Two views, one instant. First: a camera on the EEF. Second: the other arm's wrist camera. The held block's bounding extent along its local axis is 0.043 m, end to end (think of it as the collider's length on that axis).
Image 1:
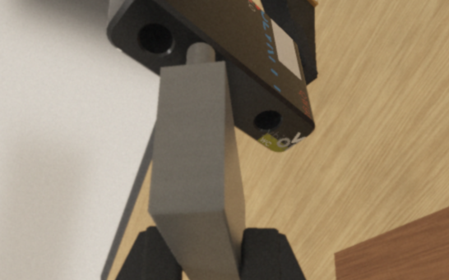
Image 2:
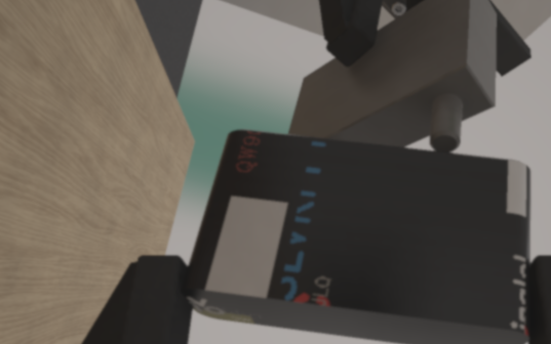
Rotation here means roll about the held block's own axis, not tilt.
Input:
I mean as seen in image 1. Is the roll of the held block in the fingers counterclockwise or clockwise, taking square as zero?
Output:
counterclockwise
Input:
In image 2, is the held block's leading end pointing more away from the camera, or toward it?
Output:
toward
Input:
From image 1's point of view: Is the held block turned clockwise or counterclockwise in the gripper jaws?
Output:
counterclockwise
